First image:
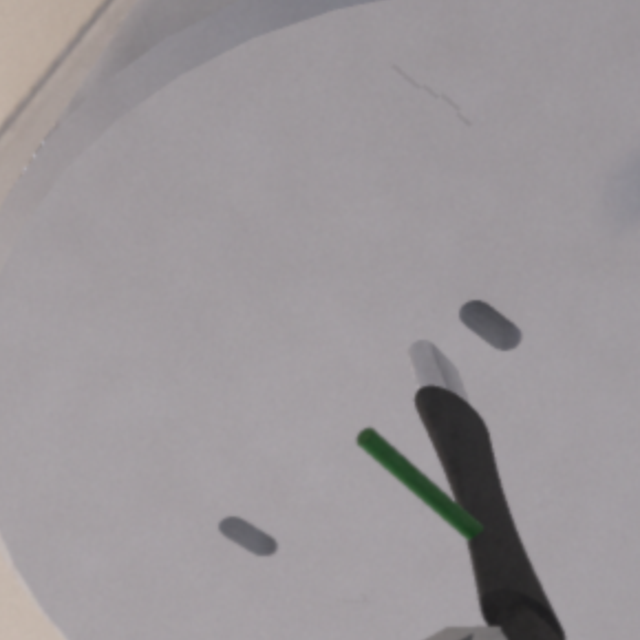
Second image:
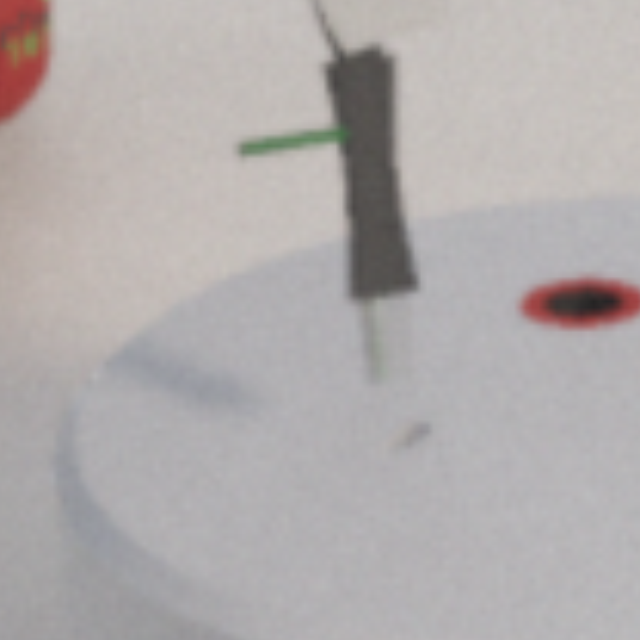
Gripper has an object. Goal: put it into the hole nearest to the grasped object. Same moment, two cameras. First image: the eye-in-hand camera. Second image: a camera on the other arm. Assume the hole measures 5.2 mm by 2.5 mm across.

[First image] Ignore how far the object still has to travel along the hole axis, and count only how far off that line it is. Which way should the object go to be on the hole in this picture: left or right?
right

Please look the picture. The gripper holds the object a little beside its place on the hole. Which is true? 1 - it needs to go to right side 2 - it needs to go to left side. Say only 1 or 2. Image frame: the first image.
1

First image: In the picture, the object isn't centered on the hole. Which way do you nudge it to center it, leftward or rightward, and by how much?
Rightward, 4 mm

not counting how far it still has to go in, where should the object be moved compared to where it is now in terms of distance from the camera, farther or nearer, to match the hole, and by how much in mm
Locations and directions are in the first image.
farther, 1 mm

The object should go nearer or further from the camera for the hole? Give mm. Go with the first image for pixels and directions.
Further, 1 mm.

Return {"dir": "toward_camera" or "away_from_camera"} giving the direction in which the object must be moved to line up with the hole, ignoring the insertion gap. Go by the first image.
{"dir": "away_from_camera"}

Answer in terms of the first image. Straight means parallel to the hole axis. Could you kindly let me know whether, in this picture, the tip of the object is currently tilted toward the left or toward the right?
The tip is tilted toward the left.

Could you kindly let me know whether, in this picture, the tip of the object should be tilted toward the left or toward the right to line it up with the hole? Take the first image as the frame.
The tip should be tilted toward the right.

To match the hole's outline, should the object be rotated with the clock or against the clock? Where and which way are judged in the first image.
against

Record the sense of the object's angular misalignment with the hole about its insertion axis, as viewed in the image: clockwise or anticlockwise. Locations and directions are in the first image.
clockwise

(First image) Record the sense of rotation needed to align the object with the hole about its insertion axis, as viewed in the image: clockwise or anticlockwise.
anticlockwise
